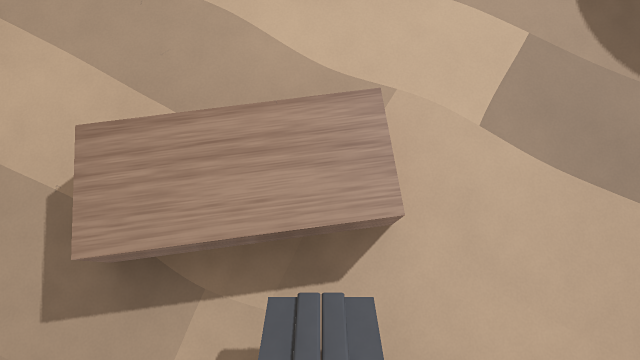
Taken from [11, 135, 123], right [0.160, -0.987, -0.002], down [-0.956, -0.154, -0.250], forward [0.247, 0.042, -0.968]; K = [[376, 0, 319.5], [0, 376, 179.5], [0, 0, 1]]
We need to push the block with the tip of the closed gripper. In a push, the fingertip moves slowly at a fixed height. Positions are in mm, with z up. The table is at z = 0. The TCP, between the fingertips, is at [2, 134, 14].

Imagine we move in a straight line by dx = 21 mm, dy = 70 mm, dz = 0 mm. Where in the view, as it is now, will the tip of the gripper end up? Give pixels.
[99, 196]

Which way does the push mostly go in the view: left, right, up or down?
left

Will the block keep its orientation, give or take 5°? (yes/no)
no

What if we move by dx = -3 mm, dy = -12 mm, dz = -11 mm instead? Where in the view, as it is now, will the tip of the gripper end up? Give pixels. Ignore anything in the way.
[357, 324]

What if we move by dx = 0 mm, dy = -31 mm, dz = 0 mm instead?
[433, 328]
